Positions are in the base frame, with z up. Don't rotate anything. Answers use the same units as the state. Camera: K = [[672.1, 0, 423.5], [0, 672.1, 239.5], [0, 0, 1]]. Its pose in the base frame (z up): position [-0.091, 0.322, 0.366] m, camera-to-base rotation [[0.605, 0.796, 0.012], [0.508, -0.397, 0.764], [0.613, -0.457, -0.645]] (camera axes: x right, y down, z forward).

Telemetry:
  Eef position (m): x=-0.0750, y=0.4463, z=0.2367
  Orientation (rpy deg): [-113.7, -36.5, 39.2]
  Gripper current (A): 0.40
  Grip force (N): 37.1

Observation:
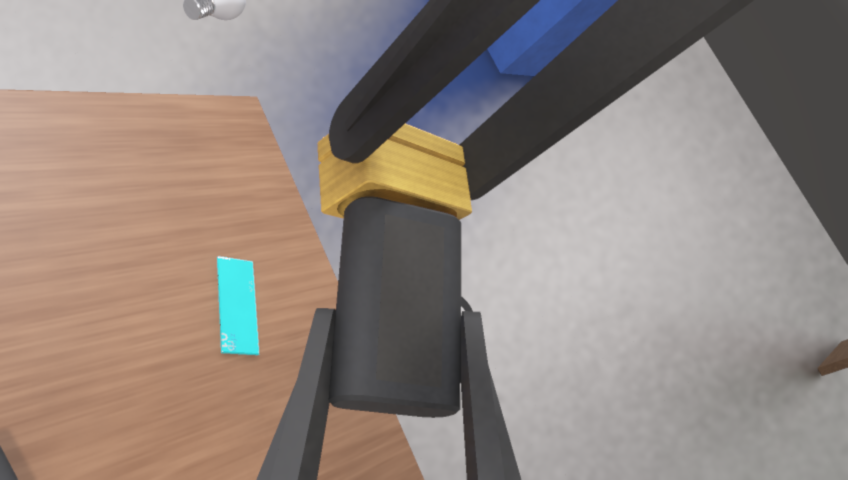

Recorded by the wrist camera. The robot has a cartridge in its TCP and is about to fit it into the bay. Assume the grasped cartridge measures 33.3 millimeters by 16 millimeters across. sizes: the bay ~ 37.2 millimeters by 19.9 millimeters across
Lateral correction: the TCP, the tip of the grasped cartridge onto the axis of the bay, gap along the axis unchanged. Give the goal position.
x=-0.0747, y=0.4473, z=0.2336
